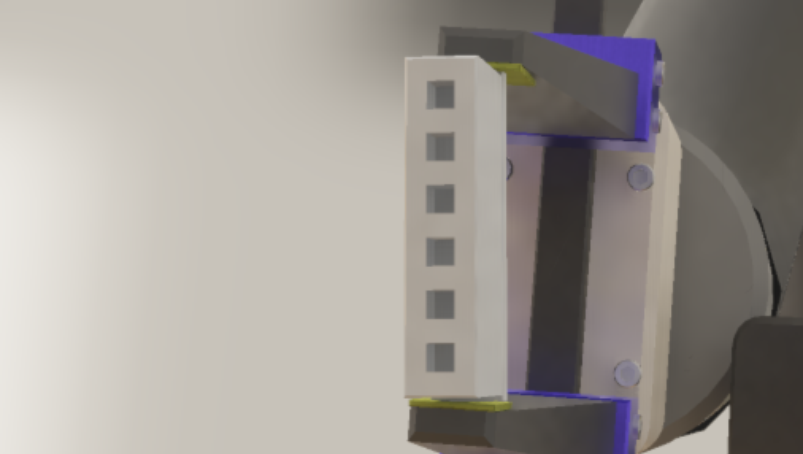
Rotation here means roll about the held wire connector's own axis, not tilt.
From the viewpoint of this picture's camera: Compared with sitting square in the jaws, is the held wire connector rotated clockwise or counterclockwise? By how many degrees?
Counterclockwise, 4°
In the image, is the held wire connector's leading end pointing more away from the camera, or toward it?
Toward
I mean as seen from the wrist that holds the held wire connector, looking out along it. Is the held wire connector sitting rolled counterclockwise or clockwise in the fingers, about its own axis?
Clockwise
